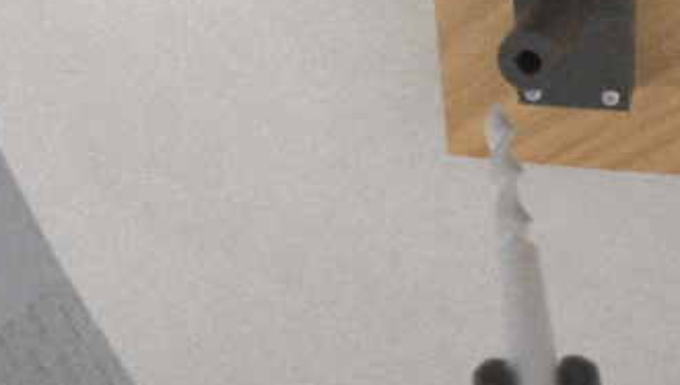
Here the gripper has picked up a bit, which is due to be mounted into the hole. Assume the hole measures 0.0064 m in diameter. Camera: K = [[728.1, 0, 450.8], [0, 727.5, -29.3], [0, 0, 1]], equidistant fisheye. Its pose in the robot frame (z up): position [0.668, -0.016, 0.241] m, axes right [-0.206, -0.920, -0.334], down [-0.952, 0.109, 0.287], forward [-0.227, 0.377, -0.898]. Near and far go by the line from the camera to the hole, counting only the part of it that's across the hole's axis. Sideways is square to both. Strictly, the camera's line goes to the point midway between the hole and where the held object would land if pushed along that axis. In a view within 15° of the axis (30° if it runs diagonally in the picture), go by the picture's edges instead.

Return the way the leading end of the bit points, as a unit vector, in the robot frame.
[0.02, 0.34, -0.94]
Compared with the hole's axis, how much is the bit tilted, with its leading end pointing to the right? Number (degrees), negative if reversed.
-16
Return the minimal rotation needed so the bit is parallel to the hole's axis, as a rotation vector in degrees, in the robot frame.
[-20, 1, 0]
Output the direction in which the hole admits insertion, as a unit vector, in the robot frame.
[0.00, 0.00, -1.00]
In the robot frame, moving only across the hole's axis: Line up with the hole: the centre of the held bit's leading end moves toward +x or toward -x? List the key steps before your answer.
Move to the right ≈ -0.5 mm, along [-0.62, -0.79, 0.00]
Move away from the viewer ≈ -1.1 mm, along [-0.79, 0.62, 0.00]
x: -0.5 × -0.62 + -1.1 × -0.79 = 1.2 mm
Answer: +x
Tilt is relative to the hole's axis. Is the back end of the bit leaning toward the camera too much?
Yes
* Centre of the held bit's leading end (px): (499, 116)
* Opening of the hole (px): (528, 62)
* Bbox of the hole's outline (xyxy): [515, 49, 541, 74]
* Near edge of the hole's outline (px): (534, 51)
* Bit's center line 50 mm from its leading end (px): (519, 268)
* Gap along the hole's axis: 24.6 mm
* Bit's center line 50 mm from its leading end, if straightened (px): (403, 269)
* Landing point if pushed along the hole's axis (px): (528, 67)
